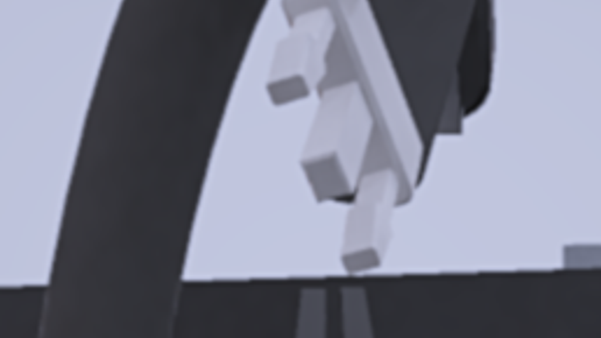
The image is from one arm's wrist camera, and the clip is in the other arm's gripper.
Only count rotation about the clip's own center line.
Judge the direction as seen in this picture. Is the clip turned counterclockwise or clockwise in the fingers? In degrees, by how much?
16° counterclockwise
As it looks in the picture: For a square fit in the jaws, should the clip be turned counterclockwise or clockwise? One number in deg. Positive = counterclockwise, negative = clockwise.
-16
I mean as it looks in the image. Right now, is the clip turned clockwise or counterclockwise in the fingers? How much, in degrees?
16° counterclockwise
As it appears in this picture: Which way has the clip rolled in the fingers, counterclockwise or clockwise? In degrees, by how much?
16° counterclockwise
